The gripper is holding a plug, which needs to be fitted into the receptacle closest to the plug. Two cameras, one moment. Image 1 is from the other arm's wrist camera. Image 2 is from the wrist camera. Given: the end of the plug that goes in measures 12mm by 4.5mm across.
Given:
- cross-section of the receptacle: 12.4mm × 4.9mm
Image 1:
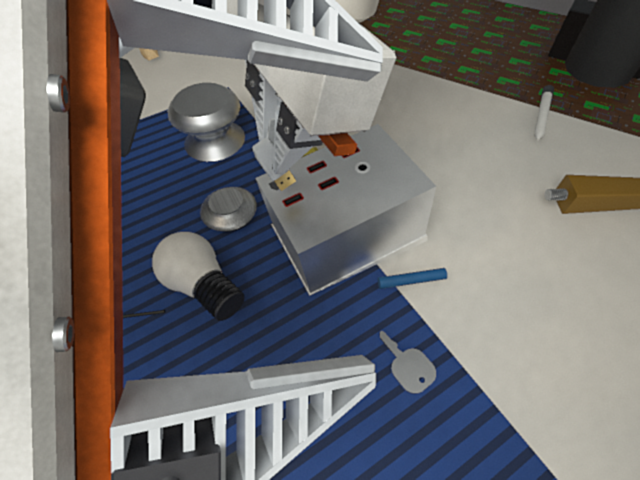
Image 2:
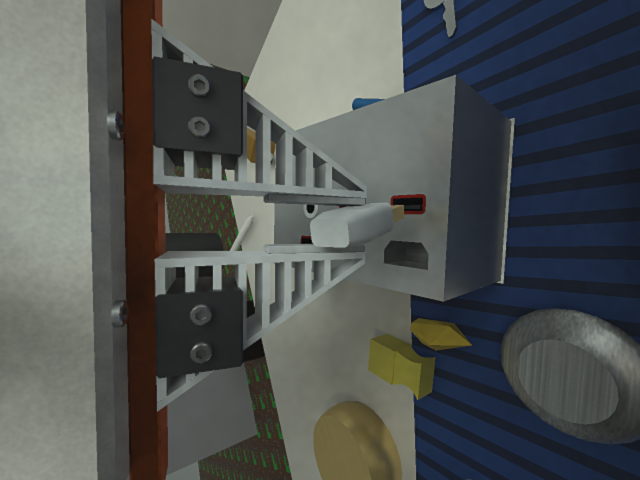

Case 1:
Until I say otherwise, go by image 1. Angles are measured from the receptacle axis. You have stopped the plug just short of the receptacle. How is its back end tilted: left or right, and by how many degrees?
Left, 14°
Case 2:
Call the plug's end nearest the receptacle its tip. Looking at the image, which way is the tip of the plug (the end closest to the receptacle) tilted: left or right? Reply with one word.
right
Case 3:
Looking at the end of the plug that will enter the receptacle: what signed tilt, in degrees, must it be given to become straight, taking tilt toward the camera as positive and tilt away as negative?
-8°
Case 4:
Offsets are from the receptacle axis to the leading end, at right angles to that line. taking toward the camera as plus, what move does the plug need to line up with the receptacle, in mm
+3.2 mm
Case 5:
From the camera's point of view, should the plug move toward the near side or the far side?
Toward the near side.
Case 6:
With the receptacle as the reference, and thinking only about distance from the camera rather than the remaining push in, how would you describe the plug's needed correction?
Closer to the camera
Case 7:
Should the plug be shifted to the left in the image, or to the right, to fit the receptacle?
It should be shifted to the right.
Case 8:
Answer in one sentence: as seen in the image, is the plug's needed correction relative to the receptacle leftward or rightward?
Its needed correction is rightward.
